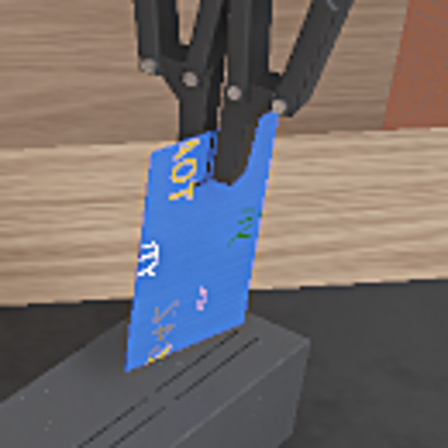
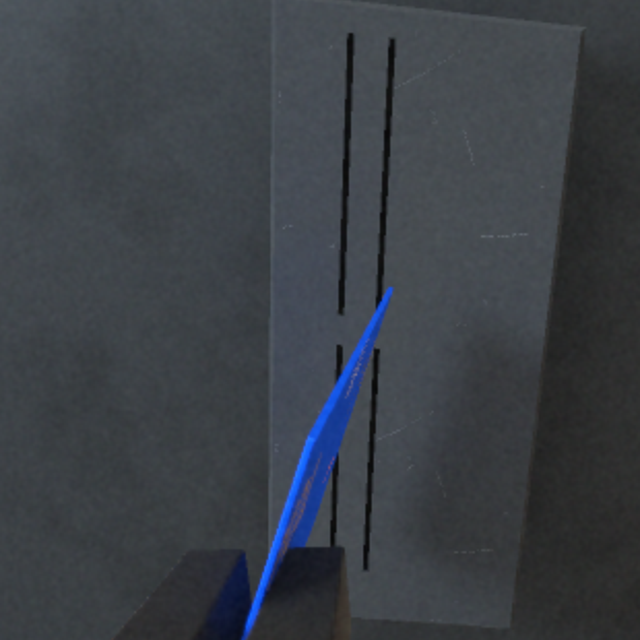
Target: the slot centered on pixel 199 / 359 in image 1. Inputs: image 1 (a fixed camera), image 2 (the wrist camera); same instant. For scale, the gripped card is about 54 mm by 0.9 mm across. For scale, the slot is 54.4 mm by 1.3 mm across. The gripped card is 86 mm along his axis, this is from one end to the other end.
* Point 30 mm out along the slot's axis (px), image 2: (354, 527)
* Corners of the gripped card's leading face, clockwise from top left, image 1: (127, 369), (238, 323), (240, 324), (129, 370)

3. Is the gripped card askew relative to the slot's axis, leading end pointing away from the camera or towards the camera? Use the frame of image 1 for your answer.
Away

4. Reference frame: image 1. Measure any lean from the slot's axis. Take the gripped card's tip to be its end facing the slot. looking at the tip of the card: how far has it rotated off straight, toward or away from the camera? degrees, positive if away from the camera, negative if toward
+2.2°
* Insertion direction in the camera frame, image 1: [-0.03, 0.80, 0.60]

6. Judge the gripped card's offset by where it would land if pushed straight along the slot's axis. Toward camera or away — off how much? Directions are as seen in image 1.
18 mm toward the camera.

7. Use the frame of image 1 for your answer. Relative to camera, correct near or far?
Far
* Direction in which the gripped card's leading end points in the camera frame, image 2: [-0.02, -0.34, 0.94]
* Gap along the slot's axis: 16 mm

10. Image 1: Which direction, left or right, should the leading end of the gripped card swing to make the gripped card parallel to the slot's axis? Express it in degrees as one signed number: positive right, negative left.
-0.3
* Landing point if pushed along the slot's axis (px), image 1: (179, 384)
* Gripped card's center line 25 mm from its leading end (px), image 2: (328, 457)
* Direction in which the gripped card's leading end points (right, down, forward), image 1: [-0.02, 0.78, 0.63]

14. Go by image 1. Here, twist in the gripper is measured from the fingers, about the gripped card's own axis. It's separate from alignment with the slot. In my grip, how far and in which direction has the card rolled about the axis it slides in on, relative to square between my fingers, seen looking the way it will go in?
21.9° clockwise

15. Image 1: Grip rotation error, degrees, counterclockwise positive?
-21.9°
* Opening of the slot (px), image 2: (370, 465)
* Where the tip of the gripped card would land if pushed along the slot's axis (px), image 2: (358, 387)
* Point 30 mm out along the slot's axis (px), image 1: (210, 289)
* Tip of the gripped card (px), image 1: (184, 346)

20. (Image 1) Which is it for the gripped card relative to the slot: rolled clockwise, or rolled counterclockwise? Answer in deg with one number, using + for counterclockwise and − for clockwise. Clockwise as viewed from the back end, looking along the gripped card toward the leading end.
-15.1

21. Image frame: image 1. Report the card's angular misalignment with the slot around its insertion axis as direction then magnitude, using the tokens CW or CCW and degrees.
CW 15.1
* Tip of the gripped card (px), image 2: (348, 413)
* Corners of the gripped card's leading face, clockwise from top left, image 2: (387, 293), (391, 294), (313, 523), (309, 522)

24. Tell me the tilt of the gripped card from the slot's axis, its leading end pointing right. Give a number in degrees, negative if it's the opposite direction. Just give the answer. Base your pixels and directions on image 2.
1.2
